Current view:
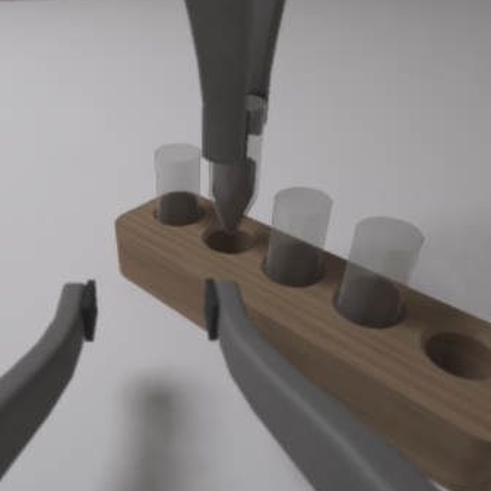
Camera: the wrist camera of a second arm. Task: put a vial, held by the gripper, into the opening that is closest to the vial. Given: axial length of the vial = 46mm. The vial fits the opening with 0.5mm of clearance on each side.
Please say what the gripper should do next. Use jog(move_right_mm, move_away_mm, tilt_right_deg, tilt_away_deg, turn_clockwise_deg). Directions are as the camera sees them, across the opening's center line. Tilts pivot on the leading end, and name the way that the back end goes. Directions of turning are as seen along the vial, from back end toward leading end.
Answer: jog(0.0, 0.0, 0, 0, 0)
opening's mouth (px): [230, 237]
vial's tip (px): [231, 231]
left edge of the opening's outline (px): [206, 236]
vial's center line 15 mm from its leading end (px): [233, 194]
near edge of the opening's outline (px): [229, 251]
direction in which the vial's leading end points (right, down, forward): [0.05, 0.80, 0.60]
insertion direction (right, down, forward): [0.05, 0.80, 0.60]
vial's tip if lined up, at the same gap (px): [231, 231]
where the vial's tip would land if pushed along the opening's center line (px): [230, 237]
